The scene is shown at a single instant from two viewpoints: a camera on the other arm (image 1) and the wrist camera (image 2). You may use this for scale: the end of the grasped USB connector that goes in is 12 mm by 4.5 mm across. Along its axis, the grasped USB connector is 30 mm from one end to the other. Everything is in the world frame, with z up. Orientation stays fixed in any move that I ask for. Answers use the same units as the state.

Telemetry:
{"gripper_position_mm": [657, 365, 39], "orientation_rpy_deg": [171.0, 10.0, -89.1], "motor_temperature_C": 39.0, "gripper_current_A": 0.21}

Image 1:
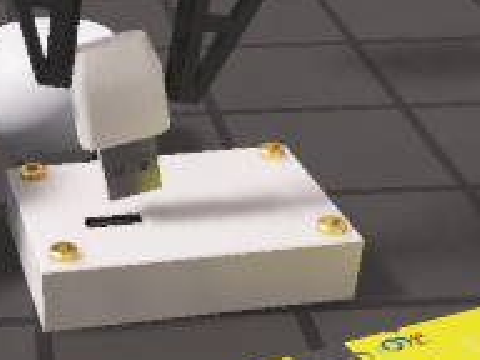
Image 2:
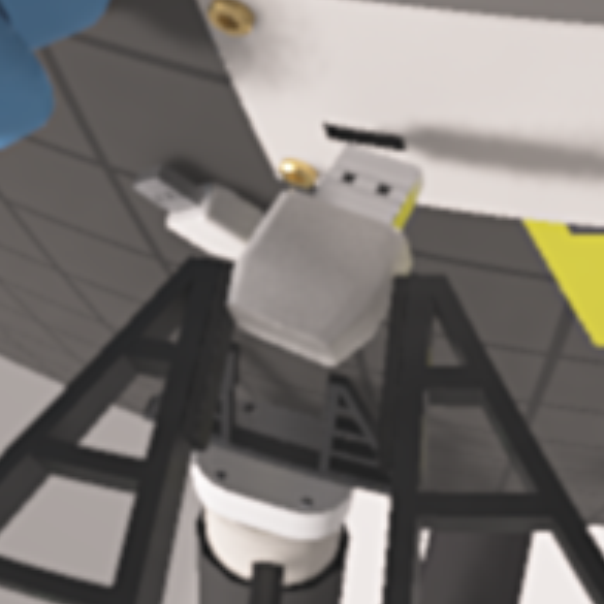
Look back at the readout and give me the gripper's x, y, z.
[657, 365, 39]

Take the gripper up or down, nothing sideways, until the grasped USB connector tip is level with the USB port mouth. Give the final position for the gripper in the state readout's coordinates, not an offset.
[657, 365, 34]
